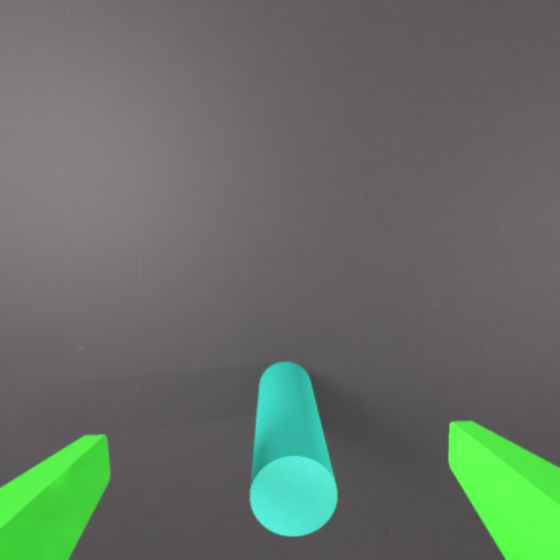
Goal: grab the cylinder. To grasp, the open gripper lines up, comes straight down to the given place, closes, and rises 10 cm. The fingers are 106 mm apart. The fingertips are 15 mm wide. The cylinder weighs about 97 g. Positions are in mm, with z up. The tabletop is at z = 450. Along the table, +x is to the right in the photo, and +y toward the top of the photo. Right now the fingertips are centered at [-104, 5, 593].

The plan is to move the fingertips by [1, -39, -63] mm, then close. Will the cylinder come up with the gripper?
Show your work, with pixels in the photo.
Open fingertips: [168, 455] and [388, 446]
Their height above the table: 80 mm
Way in: clear.
The fingers overlap it by 32 mm from their tips.
Width at the pads: 36 mm
Once gripped, the pads press on it head-on.
Weight: about 97 g
Center of mass: [288, 427], 1 mm horizontally from the middle of where it's gripped
The pads can hold that.
Answer: Yes
